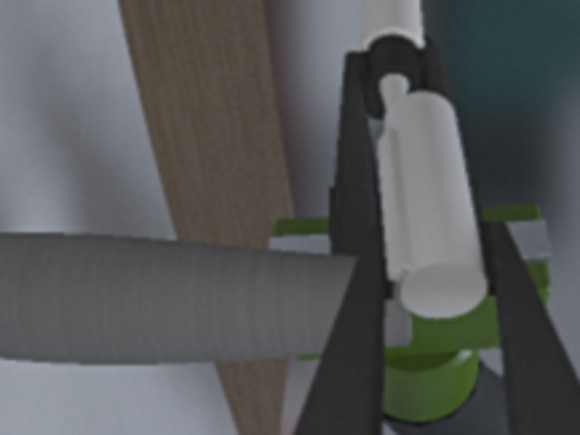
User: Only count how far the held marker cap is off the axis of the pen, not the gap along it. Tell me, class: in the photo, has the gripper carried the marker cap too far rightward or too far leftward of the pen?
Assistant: It has carried it too far rightward.

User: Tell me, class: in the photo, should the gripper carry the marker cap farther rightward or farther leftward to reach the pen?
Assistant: It should carry it farther leftward.

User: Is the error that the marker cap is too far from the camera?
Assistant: Yes

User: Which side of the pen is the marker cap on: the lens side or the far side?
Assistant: the far side

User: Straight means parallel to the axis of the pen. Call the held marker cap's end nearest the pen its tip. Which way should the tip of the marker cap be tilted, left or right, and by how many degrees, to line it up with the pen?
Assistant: Right, 2 degrees

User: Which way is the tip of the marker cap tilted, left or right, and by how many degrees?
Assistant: Left, 2 degrees

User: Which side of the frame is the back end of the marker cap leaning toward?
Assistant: Right
